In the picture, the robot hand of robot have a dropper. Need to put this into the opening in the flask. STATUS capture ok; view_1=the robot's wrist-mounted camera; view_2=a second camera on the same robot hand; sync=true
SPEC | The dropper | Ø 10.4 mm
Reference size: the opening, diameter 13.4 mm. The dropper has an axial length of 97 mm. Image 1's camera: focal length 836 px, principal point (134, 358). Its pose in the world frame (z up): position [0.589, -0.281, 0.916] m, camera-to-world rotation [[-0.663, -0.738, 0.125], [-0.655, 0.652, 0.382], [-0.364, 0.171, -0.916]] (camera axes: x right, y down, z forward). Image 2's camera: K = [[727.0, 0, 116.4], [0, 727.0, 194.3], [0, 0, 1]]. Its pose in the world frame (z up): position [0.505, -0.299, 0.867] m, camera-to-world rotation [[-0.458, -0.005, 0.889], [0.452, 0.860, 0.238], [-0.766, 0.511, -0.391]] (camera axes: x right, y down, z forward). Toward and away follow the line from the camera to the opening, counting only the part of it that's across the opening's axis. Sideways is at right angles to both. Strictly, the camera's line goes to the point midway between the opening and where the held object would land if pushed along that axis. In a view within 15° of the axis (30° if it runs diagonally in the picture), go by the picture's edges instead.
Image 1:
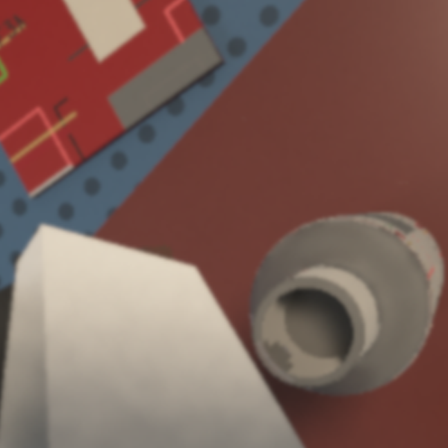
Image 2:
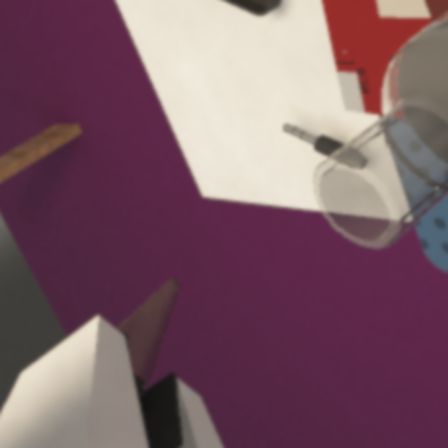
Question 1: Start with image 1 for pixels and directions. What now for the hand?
Tilt the dropper's rear end 14° to the right and 15° toward the top of the picture, pivoting on its tip. Move the dropper 13 mm to the right and 13 mm toward the bottom of the picture. Then slide it straight in.
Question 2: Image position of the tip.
(165, 253)
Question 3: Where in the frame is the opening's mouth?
(306, 333)
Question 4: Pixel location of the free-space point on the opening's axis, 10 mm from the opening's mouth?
(294, 343)
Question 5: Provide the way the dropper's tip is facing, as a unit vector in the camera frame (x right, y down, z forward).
[0.56, -0.40, 0.72]
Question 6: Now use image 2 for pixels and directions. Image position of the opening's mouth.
(353, 205)
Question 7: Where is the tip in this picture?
(175, 282)
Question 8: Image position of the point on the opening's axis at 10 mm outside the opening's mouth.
(311, 238)
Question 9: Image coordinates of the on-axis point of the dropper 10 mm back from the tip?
(143, 332)
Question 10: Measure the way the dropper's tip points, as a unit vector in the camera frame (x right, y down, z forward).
[0.55, -0.78, 0.29]
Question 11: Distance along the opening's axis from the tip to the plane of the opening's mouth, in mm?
25 mm
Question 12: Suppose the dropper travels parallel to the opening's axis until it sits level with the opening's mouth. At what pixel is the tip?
(277, 204)
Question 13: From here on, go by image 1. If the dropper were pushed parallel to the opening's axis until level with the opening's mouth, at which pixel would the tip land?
(221, 244)
